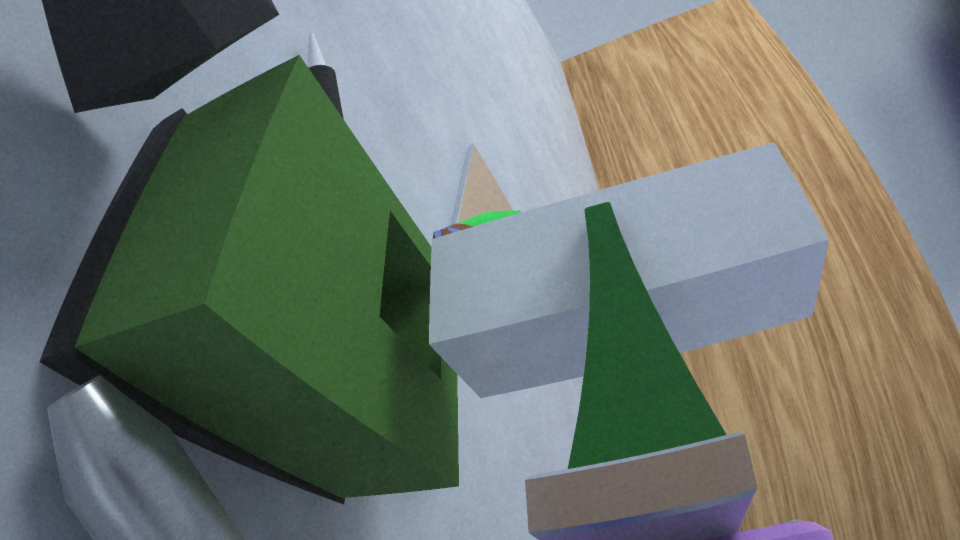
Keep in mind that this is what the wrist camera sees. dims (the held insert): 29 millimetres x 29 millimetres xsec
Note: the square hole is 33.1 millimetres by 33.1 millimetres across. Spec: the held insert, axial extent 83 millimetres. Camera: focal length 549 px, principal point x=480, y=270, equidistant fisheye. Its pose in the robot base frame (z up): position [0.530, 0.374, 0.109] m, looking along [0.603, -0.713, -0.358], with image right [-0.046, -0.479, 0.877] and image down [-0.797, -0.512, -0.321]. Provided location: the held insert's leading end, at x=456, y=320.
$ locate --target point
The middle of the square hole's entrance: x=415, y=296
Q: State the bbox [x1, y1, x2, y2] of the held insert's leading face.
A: [428, 239, 480, 398]

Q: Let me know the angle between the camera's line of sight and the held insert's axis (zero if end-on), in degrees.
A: 71°

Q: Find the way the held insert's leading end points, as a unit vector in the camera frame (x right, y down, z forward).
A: [-0.93, 0.25, 0.27]

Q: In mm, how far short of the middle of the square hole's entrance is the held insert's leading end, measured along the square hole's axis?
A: 12 mm

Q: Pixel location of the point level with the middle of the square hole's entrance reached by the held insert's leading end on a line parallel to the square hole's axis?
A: x=412, y=330

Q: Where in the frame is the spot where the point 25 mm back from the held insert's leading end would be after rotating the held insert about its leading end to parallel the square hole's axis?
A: x=556, y=296

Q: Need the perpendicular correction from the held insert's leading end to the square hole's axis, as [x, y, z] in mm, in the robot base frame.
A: [11.0, -0.9, -0.1]

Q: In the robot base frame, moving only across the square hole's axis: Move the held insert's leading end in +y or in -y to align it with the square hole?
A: -y

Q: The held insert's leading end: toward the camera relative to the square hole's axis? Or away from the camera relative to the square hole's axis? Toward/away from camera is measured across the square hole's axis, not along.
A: toward

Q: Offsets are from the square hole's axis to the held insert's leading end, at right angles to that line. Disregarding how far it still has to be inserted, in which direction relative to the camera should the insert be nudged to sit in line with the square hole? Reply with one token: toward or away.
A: away

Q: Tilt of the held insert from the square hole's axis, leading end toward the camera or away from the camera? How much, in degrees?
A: away, 1°

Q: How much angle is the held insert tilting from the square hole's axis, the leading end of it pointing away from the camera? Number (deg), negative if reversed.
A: +1

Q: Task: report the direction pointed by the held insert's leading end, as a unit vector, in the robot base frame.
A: [0.00, 0.12, -0.99]

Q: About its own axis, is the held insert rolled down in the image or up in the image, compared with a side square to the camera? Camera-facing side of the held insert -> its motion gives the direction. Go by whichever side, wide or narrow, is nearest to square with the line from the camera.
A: up

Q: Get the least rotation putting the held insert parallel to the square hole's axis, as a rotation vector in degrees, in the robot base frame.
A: [1, 0, 0]

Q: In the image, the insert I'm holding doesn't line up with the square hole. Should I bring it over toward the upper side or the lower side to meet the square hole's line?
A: upper

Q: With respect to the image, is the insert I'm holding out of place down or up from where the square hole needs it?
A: down
